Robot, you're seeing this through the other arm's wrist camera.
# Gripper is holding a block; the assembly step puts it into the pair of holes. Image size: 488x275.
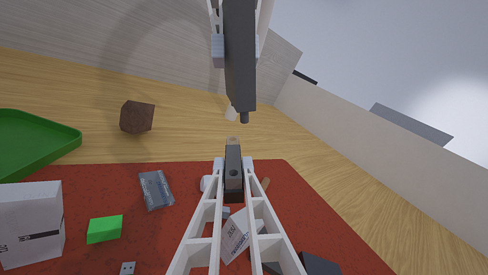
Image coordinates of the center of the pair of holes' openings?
[233, 153]
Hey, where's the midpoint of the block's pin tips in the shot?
[238, 112]
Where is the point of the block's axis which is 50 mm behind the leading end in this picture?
[234, 32]
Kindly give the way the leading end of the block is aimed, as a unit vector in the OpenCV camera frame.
[0.04, 0.90, 0.42]
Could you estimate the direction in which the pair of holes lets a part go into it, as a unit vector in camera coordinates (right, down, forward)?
[-0.02, 0.85, 0.52]
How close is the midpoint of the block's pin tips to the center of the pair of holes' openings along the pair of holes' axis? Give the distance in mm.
30 mm
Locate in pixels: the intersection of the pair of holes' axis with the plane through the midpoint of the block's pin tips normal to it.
[232, 118]
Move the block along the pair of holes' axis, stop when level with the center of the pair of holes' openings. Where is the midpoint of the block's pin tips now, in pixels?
[238, 146]
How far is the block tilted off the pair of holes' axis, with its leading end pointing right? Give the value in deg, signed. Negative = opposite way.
2.9
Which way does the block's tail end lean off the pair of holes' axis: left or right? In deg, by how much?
left, 2.9°
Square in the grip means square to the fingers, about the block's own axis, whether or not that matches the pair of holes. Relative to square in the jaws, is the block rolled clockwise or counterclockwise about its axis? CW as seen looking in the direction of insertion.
counterclockwise
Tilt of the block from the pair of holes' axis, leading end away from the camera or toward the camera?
toward
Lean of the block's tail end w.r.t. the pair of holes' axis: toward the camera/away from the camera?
away
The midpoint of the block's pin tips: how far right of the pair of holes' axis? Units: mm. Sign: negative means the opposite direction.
5
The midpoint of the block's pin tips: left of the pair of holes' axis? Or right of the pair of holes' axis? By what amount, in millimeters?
right, 5 mm
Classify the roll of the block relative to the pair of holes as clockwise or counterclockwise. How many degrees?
counterclockwise, 7.5°
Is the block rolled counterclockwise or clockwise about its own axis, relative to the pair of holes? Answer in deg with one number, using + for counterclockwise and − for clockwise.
7.5
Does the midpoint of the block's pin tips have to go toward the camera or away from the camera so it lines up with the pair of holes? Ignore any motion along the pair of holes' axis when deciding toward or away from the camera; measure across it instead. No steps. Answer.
toward
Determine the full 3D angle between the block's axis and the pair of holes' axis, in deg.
7.3°
